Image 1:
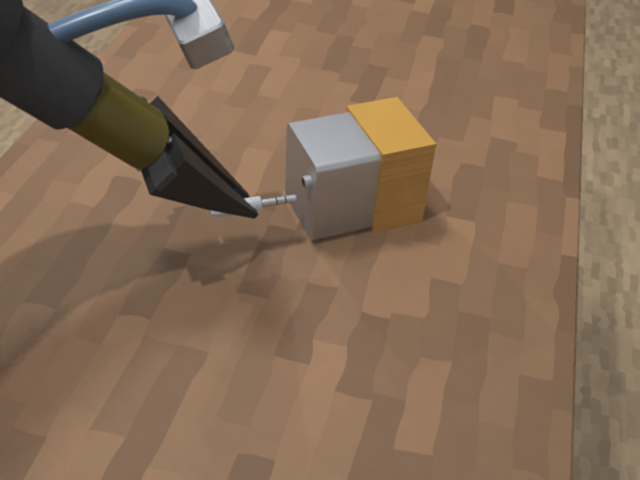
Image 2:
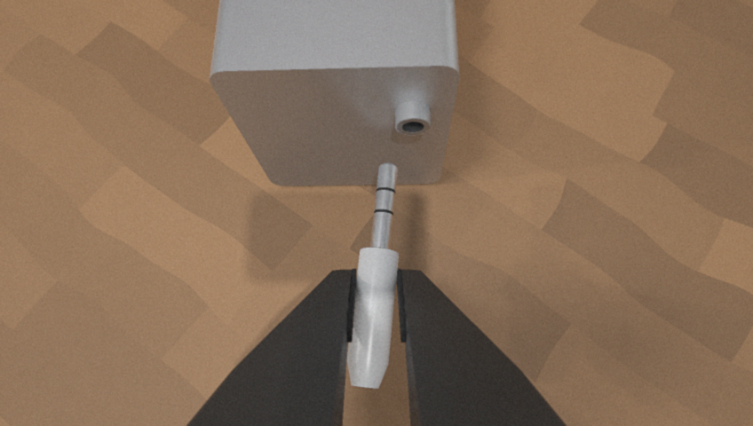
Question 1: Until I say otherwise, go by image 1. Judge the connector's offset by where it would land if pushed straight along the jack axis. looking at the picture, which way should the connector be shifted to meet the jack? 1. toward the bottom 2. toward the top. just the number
2
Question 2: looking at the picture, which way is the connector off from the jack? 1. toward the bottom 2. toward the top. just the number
1
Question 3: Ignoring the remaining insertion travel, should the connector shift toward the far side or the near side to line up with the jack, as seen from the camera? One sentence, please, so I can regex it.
It should shift toward the near side.
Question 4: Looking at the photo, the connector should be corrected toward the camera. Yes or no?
Yes
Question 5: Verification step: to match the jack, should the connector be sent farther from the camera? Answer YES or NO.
NO
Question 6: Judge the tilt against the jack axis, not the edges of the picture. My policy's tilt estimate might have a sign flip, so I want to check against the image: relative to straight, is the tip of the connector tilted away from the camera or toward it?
The tip is tilted toward the camera.
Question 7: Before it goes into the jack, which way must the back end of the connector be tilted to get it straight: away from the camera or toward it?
The back end must be tilted 6° toward the camera.
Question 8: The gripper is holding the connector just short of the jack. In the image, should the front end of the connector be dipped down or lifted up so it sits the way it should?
up
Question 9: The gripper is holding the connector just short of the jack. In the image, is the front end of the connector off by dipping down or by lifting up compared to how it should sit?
down
